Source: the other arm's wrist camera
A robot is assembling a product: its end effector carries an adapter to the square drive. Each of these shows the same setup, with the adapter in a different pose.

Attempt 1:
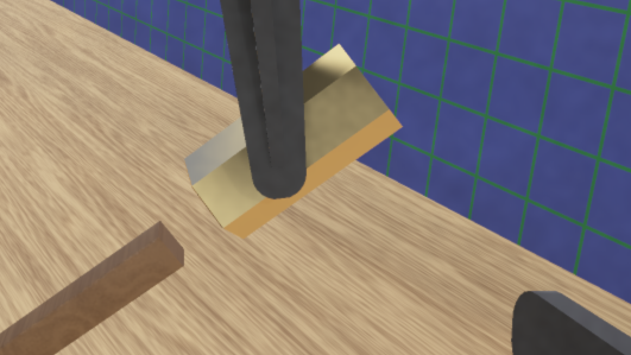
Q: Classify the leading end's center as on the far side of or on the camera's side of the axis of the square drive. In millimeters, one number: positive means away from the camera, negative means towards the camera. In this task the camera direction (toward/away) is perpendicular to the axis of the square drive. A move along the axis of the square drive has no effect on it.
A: 3

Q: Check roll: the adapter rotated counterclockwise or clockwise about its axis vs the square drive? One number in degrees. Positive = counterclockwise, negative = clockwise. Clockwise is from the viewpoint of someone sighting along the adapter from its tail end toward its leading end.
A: 15
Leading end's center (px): [212, 199]
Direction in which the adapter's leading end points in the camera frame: [-0.78, 0.59, 0.21]
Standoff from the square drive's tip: 13 mm

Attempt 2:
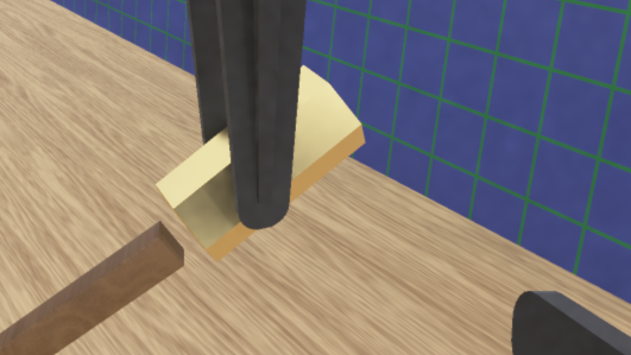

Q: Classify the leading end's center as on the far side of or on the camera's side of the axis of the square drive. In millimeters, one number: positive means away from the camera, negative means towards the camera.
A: 1

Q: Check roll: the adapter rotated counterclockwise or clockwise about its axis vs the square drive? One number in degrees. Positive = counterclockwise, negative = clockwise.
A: 19
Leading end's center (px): [185, 223]
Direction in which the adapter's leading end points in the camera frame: [-0.78, 0.63, -0.02]
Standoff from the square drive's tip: 5 mm

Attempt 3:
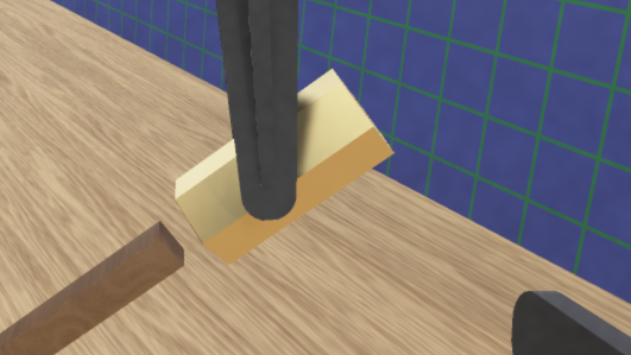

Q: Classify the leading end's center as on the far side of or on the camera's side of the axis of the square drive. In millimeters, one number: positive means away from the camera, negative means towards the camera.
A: 0

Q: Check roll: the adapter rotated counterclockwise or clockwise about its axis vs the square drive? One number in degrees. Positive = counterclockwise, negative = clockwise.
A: 0
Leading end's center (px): [201, 222]
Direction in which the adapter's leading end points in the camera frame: [-0.79, 0.58, 0.20]
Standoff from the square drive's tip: 9 mm
